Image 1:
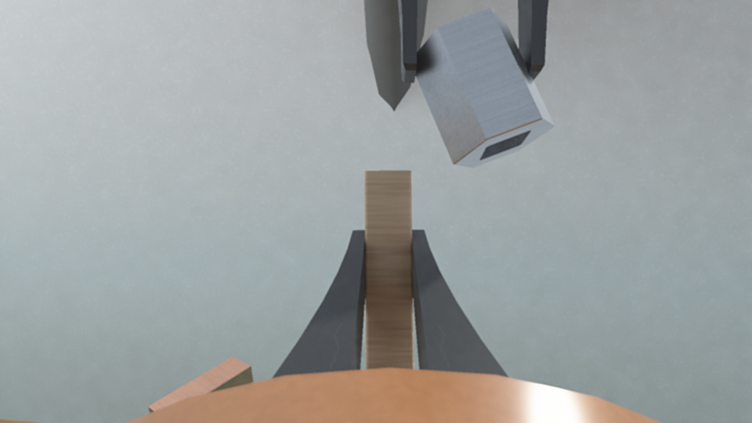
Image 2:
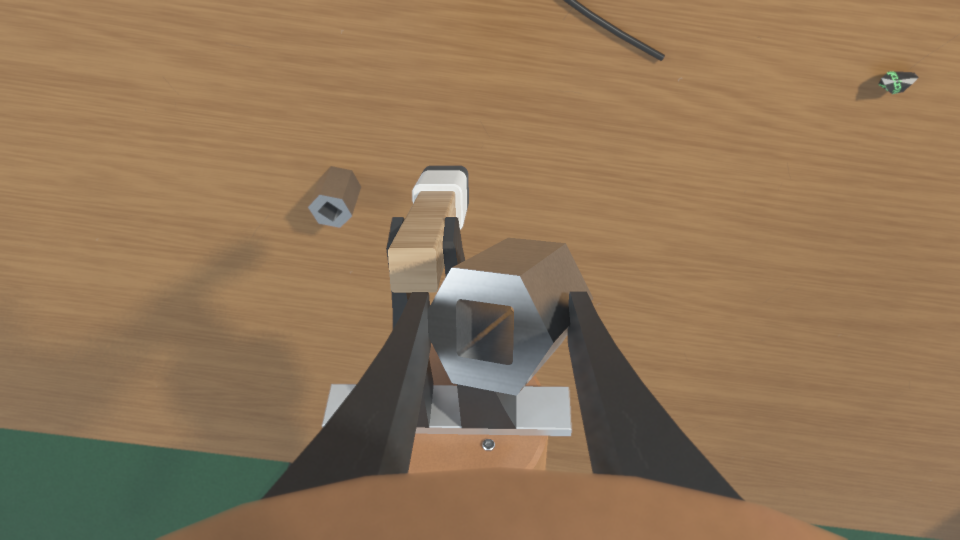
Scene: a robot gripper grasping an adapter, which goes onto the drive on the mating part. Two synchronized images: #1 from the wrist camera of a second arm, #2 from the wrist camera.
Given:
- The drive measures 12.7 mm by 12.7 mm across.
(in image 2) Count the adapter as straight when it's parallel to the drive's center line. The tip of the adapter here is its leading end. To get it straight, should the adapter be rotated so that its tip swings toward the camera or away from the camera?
Toward the camera
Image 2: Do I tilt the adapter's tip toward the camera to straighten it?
Yes.
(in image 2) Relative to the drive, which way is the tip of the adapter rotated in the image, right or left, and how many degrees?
Right, 21.1 degrees
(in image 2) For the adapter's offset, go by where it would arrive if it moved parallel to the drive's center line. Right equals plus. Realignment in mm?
-32.3 mm
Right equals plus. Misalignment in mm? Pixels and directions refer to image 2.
32.3 mm
